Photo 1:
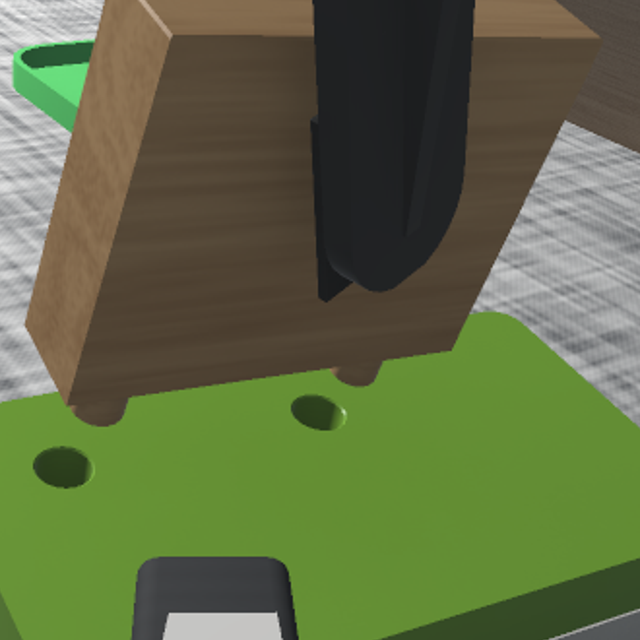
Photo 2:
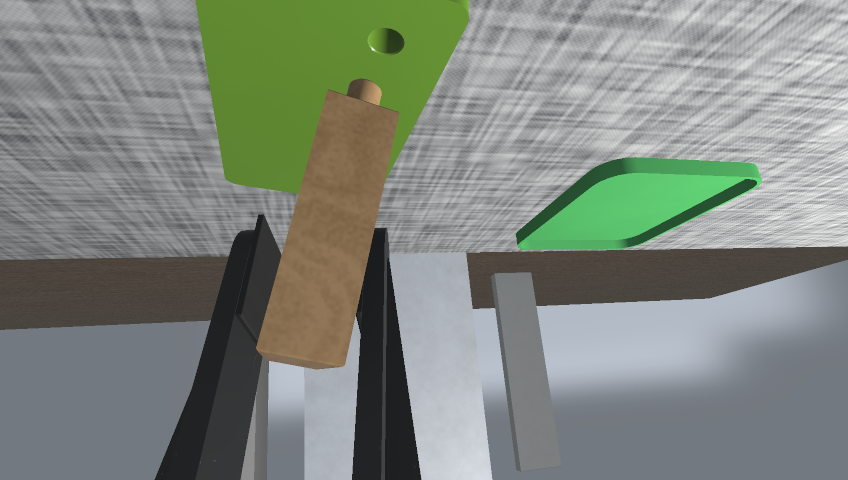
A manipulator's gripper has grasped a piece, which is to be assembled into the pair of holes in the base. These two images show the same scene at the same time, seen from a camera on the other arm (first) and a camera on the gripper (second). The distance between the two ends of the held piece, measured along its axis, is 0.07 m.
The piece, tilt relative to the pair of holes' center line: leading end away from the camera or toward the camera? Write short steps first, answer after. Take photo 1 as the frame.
If it were straight, the piece would be seen about 53° from end-on
It's seen about 50° from end-on
Its rear end leans 53 - 50 = 3° toward the camera, so its leading end points away from the camera
=> away

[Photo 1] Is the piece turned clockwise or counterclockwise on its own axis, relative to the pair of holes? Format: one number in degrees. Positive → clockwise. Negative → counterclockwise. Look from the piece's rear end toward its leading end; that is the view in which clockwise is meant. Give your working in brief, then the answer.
Across its leading end, its midline runs from (71, 412) to (370, 368)
Matched to the pair of holes, that would run from (70, 411) to (371, 370)
So it's rolled about 1° counterclockwise
=> -1

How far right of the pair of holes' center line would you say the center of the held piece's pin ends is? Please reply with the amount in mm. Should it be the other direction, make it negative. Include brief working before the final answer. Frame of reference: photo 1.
Leading end at (230, 389), pair of holes at (197, 438)
Gap along the axis ≈ 12.5 mm
Pushed straight in, it lands at (219, 449)
Its miss has a component of 23.2 px right
Scale that way ≈ 6.07 px/mm
Offset = 23.2 / 6.07 = 3.8 mm
=> +3.8

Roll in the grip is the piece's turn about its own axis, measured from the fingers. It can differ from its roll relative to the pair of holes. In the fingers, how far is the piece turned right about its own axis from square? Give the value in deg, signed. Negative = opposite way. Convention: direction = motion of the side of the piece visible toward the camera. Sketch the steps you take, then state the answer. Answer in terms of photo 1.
Across its leading end, its midline runs from (71, 412) to (370, 368)
Square in the fingers, that would run from (97, 449) to (341, 338)
So it's rolled about 16° left
=> -16

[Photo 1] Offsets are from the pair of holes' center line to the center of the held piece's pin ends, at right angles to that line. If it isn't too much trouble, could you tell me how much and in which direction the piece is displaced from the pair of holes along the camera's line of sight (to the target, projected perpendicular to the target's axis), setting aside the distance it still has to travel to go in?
1.9 mm toward the camera

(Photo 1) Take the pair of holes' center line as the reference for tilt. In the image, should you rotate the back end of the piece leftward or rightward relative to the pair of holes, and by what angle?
Leftward, 8°

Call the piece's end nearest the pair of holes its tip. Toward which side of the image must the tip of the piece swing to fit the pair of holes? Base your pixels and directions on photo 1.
Right
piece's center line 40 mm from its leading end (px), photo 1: (306, 187)
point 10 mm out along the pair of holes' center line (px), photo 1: (205, 390)
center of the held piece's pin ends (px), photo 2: (352, 131)
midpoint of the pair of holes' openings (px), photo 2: (368, 95)
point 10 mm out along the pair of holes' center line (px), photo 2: (366, 123)
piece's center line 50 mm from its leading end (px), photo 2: (313, 289)
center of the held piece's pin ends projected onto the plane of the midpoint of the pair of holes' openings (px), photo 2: (355, 97)
